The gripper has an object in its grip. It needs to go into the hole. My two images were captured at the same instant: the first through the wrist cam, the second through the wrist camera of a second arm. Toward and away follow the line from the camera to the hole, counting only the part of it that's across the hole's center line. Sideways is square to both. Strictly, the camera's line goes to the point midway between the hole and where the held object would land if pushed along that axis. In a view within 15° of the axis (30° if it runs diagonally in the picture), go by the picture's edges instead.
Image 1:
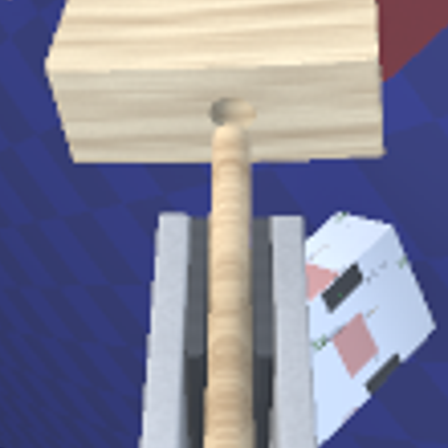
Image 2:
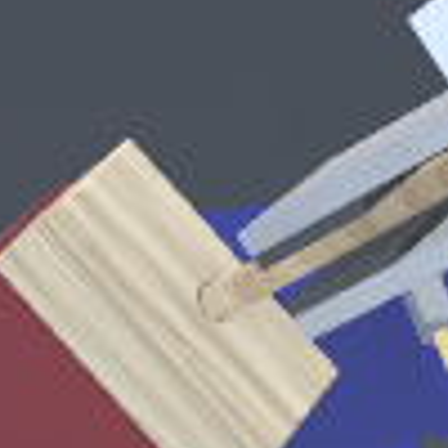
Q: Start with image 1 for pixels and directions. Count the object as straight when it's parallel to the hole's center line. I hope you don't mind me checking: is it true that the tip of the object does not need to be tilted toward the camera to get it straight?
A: No
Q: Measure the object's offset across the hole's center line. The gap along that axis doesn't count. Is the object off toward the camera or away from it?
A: away
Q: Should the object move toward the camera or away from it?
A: toward
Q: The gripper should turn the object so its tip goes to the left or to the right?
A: So the tip goes to the right.
